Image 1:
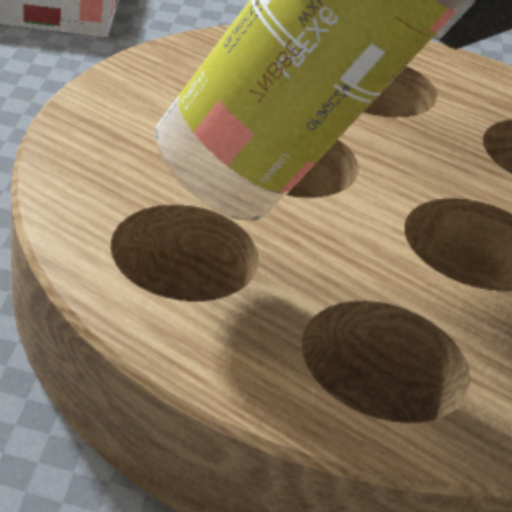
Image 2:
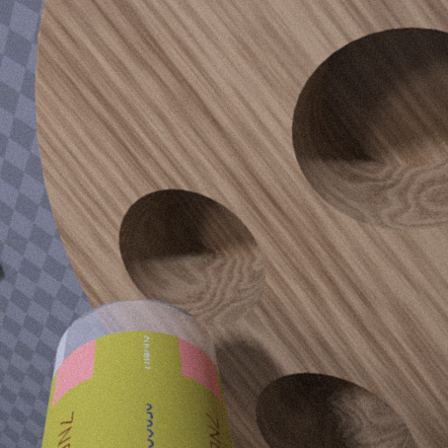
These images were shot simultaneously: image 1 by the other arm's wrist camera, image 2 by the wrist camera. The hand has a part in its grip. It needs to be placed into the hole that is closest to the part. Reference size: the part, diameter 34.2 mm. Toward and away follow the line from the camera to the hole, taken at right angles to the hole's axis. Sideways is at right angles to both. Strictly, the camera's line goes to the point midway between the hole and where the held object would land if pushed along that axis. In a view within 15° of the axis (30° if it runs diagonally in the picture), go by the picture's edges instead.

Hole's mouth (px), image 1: [184, 250]
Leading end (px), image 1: [208, 174]
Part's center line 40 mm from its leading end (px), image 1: [325, 34]
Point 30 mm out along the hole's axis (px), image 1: [202, 156]
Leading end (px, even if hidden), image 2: [136, 354]
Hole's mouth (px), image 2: [187, 260]
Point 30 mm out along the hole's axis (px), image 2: [132, 334]
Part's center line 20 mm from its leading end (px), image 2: [137, 434]
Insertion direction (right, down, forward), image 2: [0.44, -0.41, 0.80]
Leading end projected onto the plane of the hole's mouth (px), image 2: [187, 280]
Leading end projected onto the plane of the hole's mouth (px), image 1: [189, 265]

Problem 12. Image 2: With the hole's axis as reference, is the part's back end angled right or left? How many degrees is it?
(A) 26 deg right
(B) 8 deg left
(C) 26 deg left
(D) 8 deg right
A

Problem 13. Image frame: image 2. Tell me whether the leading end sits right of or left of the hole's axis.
Right

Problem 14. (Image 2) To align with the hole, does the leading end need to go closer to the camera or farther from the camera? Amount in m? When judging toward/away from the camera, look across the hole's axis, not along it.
Closer, 0.006 m

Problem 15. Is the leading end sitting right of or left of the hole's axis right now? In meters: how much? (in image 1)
Right, 0.002 m

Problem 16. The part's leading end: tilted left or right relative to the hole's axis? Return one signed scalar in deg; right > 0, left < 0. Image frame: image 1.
-27

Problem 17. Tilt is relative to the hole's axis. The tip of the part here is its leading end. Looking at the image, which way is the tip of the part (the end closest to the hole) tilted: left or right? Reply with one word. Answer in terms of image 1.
left
